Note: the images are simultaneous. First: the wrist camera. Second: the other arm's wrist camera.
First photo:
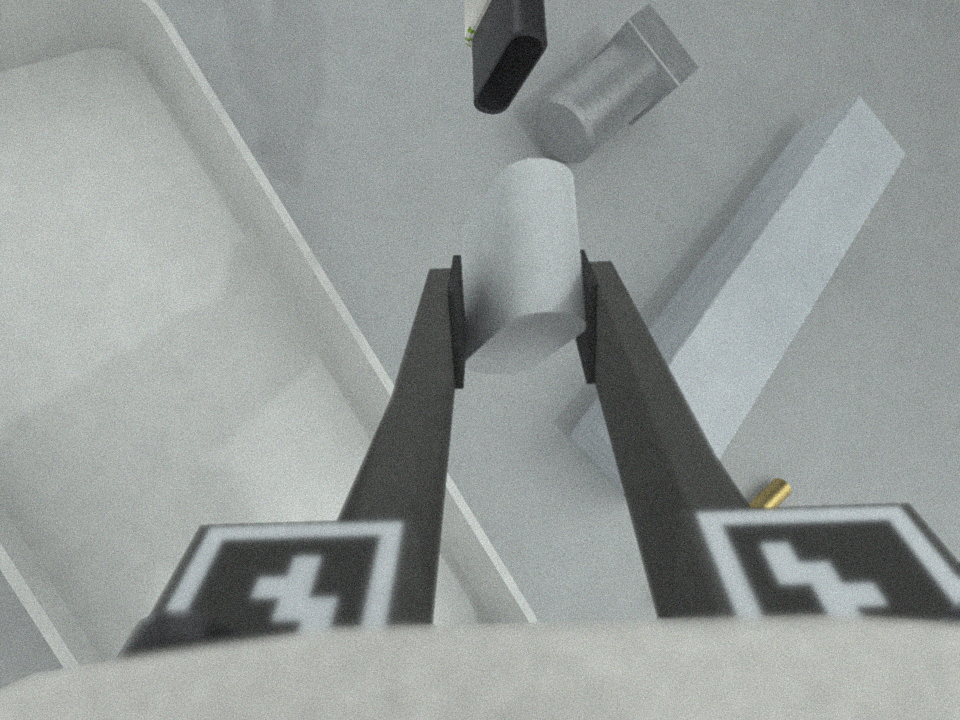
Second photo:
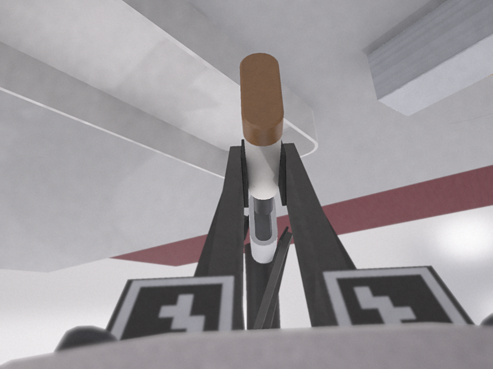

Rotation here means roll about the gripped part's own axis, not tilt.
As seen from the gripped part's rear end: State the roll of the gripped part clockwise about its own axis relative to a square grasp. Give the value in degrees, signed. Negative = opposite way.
25

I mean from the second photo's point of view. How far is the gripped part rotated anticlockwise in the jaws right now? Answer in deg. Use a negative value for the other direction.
25

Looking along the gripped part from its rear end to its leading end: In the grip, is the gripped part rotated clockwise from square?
Yes
